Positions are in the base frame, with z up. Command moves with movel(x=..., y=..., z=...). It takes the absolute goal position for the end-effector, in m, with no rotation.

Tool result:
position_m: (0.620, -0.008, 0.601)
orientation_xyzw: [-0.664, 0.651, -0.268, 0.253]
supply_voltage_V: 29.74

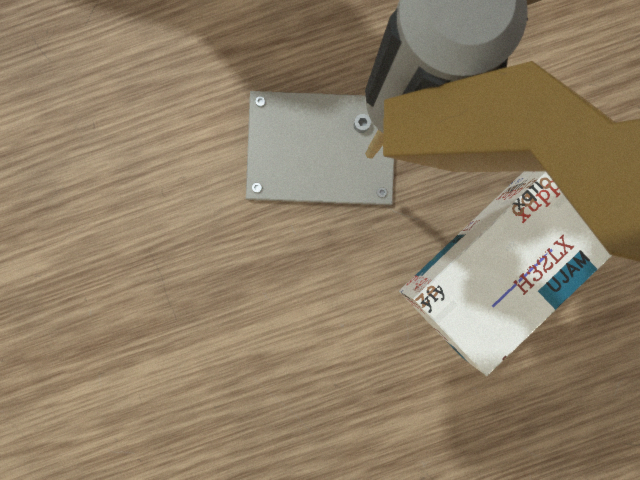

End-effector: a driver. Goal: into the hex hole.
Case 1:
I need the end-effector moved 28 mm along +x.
movel(x=0.648, y=-0.008, z=0.601)

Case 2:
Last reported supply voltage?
29.74 V
